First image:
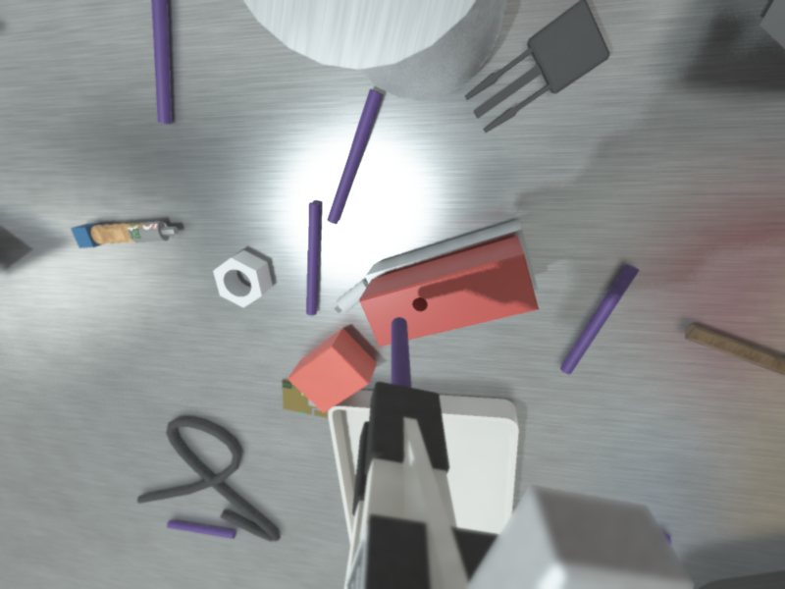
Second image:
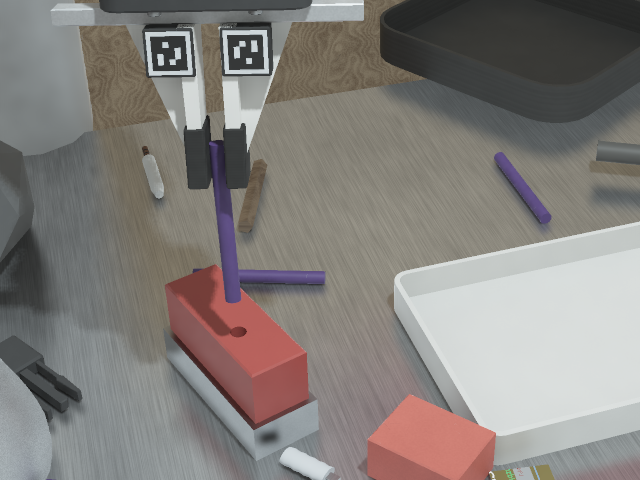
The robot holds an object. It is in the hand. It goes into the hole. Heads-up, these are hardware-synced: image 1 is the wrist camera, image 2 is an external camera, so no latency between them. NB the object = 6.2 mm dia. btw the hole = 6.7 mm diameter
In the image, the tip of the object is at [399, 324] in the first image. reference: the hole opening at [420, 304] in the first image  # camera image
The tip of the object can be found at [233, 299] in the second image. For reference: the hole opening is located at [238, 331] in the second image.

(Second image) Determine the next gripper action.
Tilt the object's back end 11° nearer to the camera, pivoting on its tip. Shift the object 0.8 mm to the right and 5.6 mm further from the camera. Then guide it straight in.
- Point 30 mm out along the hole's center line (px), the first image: [409, 341]
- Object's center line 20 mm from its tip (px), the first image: [400, 354]
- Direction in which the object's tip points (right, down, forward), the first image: [0.00, -0.43, 0.90]
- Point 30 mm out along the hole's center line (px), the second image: [232, 272]
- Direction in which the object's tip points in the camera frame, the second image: [0.06, 0.91, 0.42]
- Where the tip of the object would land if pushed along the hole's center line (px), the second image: [237, 341]
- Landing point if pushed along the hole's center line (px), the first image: [407, 300]
